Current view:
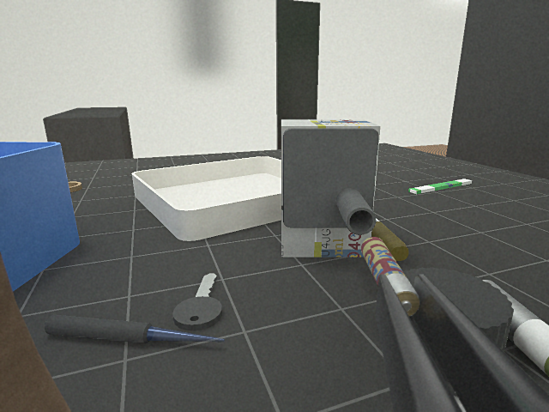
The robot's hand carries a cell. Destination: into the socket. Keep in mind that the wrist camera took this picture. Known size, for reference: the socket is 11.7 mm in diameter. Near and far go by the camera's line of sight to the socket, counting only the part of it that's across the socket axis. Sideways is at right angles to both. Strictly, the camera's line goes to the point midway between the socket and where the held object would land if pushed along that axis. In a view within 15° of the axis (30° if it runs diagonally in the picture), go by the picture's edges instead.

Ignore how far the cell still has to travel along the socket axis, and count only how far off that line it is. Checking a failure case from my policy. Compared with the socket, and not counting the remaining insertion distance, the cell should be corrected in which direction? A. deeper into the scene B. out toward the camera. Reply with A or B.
B
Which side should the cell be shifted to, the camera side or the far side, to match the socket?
The camera side, 3.9 mm.
